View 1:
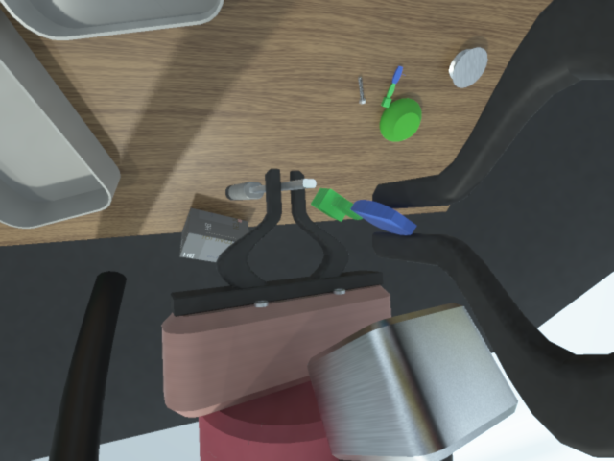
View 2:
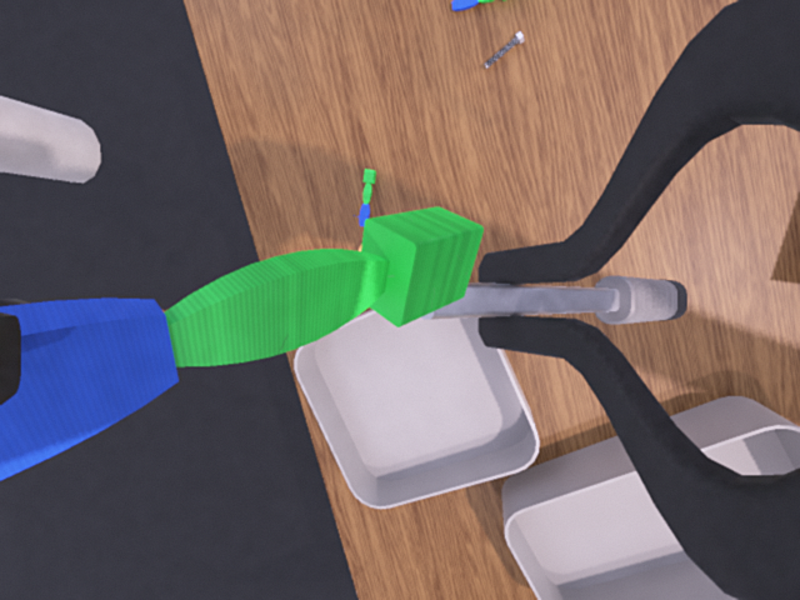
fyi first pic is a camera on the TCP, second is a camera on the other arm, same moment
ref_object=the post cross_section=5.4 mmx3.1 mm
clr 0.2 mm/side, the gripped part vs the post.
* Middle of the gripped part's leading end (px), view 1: (325, 202)
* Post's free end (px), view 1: (309, 183)
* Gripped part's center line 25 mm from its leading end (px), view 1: (351, 209)
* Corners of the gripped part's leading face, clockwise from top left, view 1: (320, 187), (340, 201), (330, 217), (309, 204)
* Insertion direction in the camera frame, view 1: [-0.49, -0.08, 0.87]
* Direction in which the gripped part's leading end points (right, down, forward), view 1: [-0.23, -0.17, 0.96]
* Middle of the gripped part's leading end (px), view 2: (451, 252)
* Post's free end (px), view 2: (426, 300)
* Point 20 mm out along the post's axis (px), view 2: (287, 300)
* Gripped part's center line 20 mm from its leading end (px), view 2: (311, 296)
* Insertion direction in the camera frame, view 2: [0.78, 0.00, 0.62]
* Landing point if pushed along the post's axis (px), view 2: (463, 253)
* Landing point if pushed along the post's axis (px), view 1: (322, 202)
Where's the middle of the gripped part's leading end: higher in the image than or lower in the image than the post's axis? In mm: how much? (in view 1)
7 mm lower
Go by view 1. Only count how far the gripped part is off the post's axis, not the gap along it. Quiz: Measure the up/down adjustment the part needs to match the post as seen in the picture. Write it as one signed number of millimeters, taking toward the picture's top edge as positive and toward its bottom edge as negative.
+7 mm
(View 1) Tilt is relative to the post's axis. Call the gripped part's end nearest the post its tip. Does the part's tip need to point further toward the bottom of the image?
Yes
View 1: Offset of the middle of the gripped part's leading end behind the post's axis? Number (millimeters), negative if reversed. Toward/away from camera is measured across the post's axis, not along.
5
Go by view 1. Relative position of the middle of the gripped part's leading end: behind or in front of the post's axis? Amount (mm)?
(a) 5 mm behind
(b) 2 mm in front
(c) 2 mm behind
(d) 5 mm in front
a
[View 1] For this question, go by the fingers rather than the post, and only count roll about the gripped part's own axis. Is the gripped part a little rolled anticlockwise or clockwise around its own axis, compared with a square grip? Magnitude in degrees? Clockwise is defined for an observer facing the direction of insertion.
31 deg clockwise
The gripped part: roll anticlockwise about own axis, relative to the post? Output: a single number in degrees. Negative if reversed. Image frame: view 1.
-30
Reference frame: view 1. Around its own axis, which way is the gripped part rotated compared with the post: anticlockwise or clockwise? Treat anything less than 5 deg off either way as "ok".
Clockwise
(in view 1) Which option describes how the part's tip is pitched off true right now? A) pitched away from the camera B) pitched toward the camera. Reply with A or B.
A
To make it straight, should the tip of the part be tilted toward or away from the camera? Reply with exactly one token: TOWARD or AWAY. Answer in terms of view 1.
TOWARD
